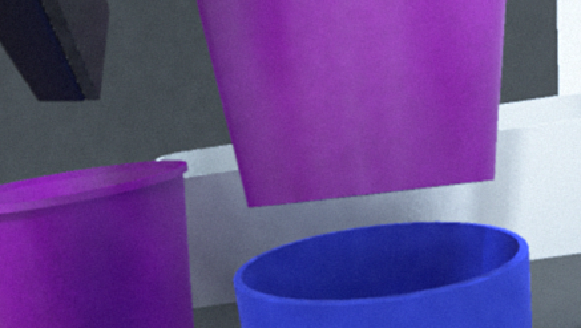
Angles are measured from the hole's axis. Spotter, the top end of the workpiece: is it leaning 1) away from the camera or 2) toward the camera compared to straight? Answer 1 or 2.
1
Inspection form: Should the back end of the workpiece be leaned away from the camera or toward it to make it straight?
The back end should be leaned 10° toward the camera.
